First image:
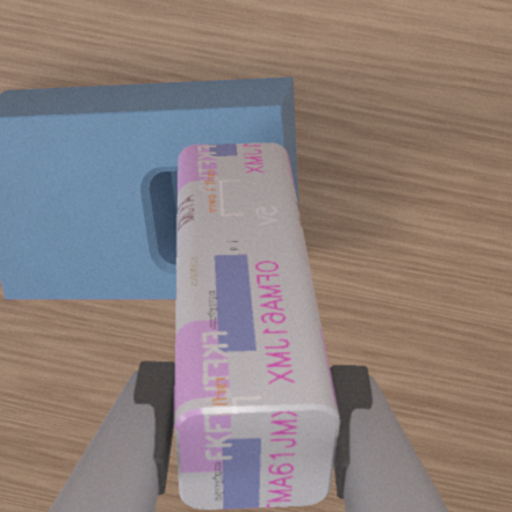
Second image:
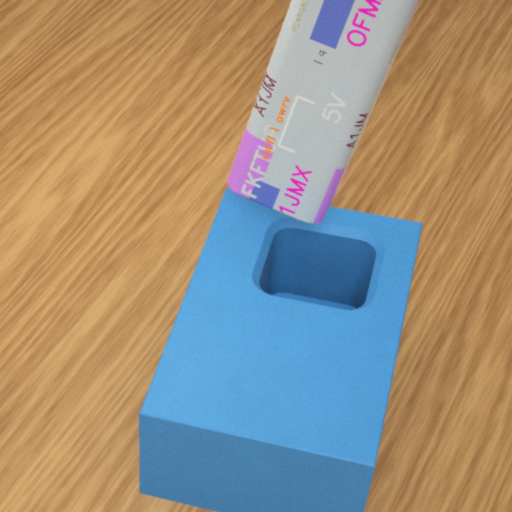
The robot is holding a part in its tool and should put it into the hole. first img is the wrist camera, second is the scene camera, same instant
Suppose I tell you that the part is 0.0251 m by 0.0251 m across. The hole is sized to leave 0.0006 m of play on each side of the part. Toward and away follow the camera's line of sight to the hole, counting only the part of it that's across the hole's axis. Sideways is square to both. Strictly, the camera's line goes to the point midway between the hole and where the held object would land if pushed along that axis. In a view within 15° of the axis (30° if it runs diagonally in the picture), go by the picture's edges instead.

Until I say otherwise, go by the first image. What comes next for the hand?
Tilt the part's rear end 15° left and 6° to the near side, pivoting on its leading end. Turn it 5° counterclockwise, as seen from its rear end. Move the part 3.8 mm left and 16.5 mm to the far side. Then guide it straight in.
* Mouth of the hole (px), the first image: (201, 221)
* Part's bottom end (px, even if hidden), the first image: (233, 190)
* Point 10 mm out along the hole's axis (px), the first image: (193, 237)
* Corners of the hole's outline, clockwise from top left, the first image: (144, 174), (247, 171), (255, 267), (158, 268)
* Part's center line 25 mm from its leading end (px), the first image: (238, 254)
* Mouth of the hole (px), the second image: (319, 261)
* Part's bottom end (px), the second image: (282, 187)
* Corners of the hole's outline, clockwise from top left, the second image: (277, 219), (380, 237), (364, 308), (255, 286)
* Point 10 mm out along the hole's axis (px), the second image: (324, 230)
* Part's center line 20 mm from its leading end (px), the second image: (310, 116)
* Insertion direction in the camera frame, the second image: [0.02, 0.67, 0.74]
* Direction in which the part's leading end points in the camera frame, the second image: [-0.24, 0.73, 0.64]
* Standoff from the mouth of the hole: 11.7 mm
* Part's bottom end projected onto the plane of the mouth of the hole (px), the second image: (278, 223)
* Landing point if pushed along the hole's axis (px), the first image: (241, 173)

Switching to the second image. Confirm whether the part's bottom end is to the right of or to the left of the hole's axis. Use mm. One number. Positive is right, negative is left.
-11.3
